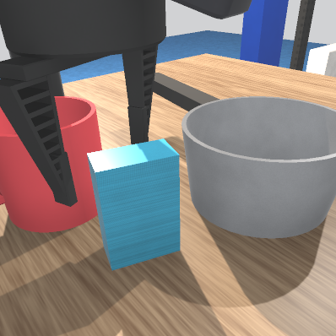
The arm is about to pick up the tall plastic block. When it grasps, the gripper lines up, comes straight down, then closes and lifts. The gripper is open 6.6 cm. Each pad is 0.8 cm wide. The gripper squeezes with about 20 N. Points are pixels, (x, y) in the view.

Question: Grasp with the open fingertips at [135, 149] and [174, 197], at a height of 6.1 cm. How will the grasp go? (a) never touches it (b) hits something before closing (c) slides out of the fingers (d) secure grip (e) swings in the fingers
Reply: d
